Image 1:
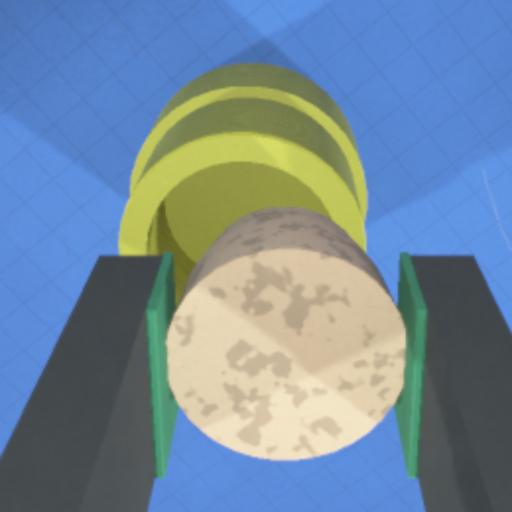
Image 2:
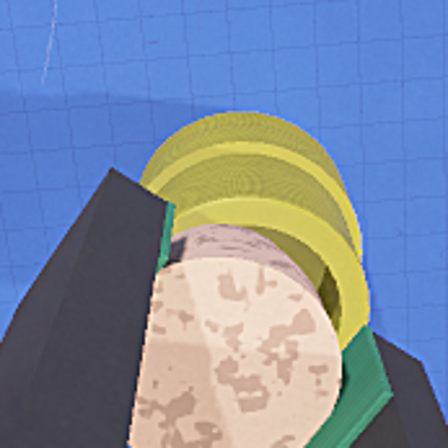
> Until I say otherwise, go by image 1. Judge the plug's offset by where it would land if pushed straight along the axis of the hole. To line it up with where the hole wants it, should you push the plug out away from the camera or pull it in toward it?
Pull in

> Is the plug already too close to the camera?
No

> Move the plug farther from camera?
No

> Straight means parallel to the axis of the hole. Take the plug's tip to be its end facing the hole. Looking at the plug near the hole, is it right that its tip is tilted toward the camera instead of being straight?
Yes

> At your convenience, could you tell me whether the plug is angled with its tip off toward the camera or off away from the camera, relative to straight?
Toward

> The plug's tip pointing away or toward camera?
toward

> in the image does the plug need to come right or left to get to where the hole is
left

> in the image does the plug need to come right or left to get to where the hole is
left
